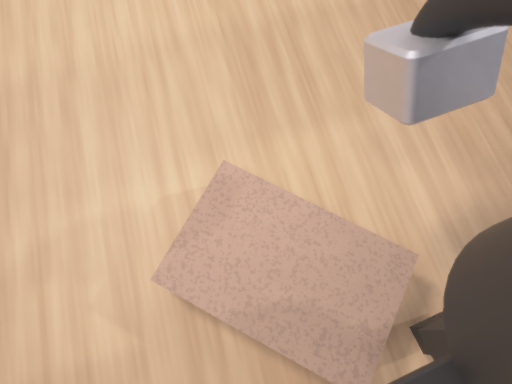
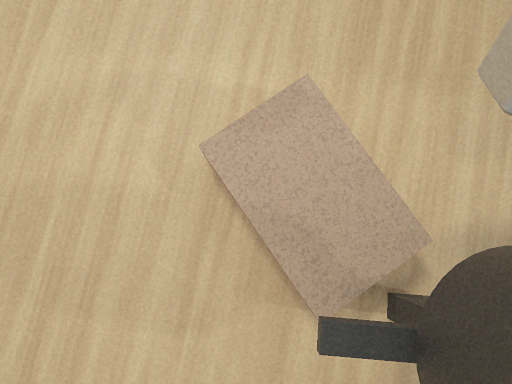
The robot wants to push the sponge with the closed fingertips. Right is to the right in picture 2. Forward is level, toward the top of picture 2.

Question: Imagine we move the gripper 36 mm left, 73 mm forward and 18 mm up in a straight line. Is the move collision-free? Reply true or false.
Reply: false
